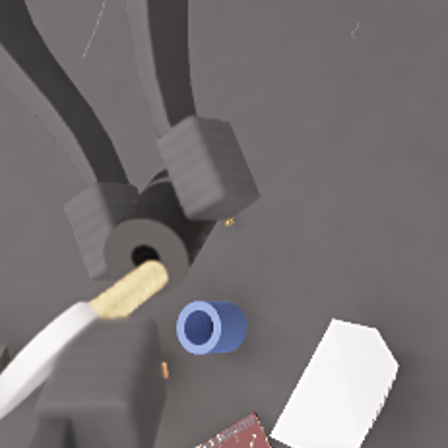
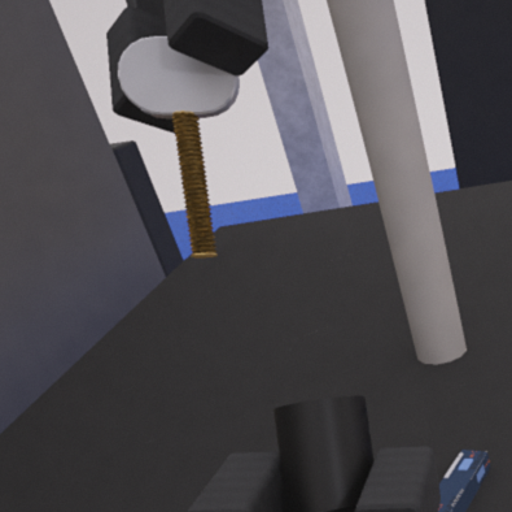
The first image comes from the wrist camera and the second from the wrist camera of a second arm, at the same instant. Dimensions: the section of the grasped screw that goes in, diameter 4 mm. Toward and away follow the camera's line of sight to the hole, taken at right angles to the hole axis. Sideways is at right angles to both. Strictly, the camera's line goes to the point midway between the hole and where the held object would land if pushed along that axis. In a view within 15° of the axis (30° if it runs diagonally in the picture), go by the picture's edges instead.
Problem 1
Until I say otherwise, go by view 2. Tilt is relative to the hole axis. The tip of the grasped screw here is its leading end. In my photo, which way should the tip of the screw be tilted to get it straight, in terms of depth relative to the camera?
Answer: Toward the camera
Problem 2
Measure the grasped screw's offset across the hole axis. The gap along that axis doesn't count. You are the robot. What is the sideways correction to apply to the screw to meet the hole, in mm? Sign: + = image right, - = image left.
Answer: +14.7 mm
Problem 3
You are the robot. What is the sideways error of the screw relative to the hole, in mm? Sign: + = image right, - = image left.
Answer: -14.7 mm
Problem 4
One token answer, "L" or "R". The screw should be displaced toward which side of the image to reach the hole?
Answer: R
